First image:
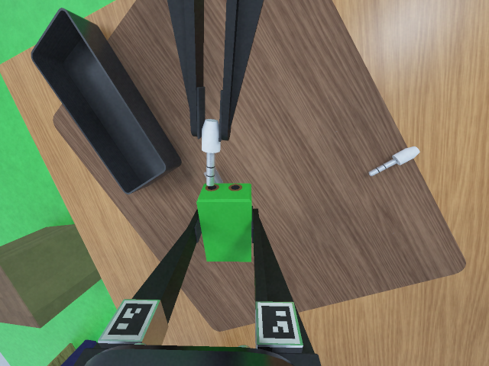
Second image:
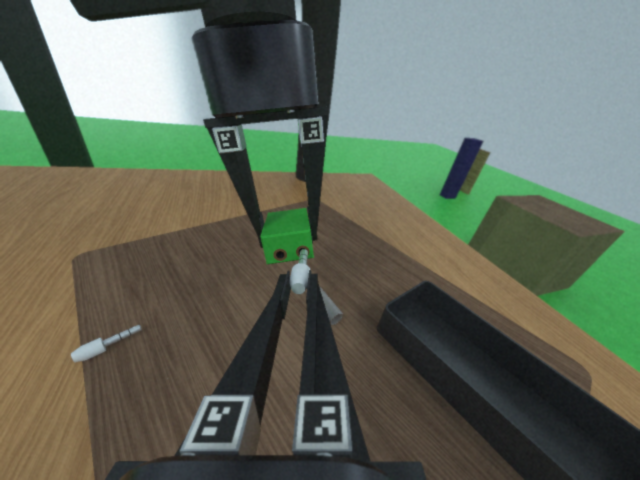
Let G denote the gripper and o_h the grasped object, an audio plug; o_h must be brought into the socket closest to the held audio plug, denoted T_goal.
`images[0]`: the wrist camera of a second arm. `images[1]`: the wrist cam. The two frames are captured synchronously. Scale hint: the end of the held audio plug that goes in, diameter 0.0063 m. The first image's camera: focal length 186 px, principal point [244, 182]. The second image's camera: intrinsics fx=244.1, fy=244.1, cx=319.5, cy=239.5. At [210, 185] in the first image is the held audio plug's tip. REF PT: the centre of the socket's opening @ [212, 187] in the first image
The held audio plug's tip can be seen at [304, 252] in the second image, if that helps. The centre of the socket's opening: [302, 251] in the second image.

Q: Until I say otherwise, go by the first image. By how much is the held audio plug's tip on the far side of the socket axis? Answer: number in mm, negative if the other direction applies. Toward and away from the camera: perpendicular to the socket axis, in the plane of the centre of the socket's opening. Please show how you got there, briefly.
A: The first image: tip at [210, 185], socket at [212, 187]
The second image: tip at [304, 252], socket at [302, 251]
Let g be the gap along the axis, d the offset away from the first image's camera, and s the offset to the right in the first image
s ≈ -1.3 mm
In the first image it looks 2.0 mm out along the axis: 0.86 g + 0.51 d = 2.0
In the second image it looks 0.5 mm out along the axis: 0.43 g + 0.87 d + 0.25 s = 0.5
Solving: g = 2.5 mm, d = -0.3 mm
Answer: -0.3
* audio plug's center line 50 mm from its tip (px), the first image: [211, 121]
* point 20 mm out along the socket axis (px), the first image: [209, 165]
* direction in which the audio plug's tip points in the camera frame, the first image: [-0.11, 0.87, 0.48]
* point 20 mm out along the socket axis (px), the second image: [303, 262]
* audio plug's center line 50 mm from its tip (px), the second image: [298, 287]
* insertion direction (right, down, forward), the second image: [-0.10, -0.39, 0.92]
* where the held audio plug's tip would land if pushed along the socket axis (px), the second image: [304, 250]
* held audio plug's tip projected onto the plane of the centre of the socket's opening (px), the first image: [210, 187]
